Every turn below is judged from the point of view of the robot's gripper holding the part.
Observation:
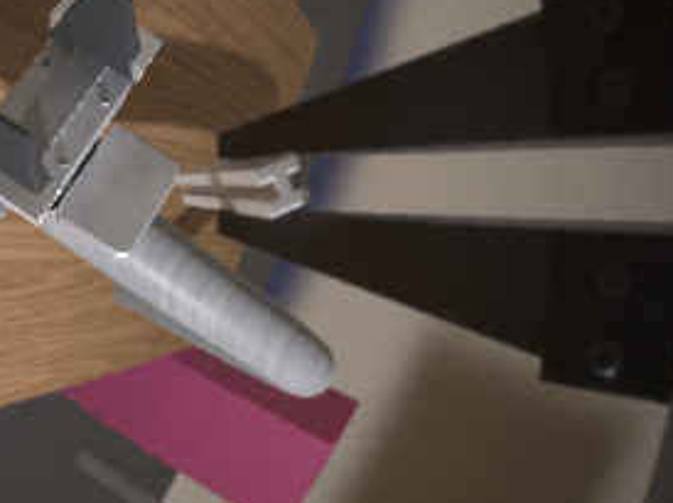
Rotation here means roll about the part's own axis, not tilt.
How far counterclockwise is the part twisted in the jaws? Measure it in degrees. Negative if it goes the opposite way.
+21
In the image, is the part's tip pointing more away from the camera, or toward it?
Away
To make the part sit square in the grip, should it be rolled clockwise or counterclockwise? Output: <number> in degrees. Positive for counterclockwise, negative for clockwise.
-21
